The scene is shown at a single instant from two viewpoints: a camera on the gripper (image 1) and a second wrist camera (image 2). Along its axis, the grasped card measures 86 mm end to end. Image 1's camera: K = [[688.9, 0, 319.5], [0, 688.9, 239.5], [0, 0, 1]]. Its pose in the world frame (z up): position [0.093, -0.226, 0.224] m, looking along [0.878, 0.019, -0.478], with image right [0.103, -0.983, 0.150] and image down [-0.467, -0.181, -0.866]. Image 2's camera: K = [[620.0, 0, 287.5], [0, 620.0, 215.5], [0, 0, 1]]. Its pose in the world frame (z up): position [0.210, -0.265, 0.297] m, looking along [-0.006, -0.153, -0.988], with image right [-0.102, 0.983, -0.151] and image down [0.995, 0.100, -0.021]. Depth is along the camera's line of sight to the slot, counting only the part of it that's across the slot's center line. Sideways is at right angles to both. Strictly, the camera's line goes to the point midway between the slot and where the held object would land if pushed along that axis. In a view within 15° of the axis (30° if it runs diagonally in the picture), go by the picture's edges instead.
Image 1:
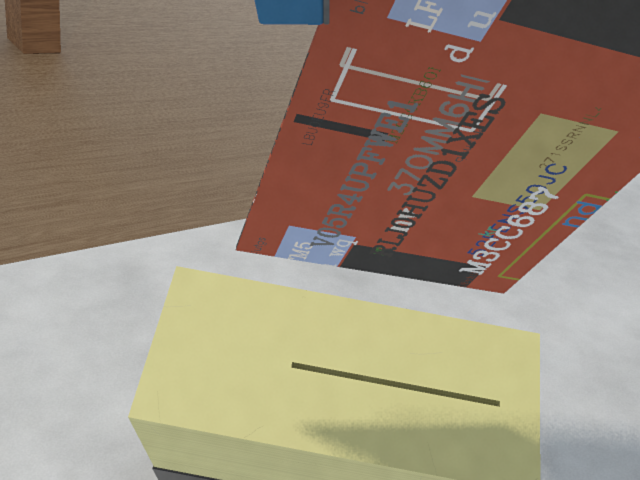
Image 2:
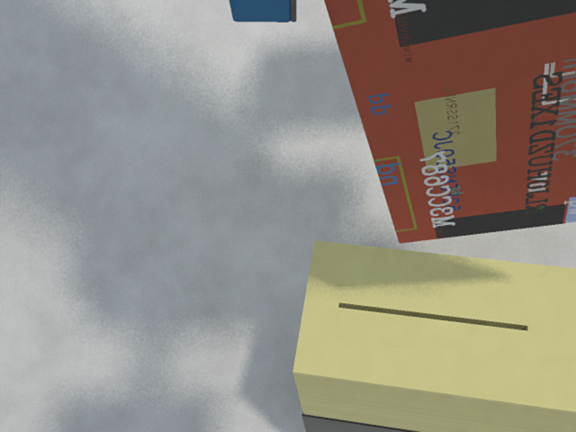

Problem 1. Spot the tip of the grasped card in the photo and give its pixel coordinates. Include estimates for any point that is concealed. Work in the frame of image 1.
[375, 271]

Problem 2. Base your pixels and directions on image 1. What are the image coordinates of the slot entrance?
[395, 384]

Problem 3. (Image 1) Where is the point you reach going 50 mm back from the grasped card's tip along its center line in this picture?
[509, 91]

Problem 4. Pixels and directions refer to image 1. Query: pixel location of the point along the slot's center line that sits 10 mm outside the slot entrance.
[402, 370]

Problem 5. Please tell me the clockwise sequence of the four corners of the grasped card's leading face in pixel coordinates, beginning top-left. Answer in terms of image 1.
[243, 248], [496, 289], [497, 293], [242, 252]

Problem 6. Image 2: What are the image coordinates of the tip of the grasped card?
[525, 226]

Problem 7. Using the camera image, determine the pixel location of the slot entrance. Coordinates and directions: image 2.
[430, 316]

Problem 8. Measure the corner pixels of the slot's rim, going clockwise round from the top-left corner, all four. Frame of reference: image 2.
[341, 302], [524, 325], [524, 330], [340, 307]

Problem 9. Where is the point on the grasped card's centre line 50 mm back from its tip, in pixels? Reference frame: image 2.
[535, 68]

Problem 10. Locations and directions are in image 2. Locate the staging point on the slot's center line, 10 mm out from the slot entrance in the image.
[435, 303]

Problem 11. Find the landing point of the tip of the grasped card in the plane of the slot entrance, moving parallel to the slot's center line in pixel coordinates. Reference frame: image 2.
[478, 321]

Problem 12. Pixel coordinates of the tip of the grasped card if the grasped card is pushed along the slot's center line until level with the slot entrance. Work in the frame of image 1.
[343, 375]

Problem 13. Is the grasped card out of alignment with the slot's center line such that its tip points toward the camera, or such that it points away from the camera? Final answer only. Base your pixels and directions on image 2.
away

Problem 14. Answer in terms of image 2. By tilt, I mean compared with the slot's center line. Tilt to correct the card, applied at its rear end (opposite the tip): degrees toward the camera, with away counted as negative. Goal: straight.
-6°

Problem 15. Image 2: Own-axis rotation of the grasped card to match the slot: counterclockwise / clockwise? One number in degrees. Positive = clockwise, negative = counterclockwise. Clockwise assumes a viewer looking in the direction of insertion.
+9

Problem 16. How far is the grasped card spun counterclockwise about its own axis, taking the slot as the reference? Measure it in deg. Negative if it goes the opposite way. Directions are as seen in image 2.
+9

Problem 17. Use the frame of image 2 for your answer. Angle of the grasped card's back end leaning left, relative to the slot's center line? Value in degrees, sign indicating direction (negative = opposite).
+10

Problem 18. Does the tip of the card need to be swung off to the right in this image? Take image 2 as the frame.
No.
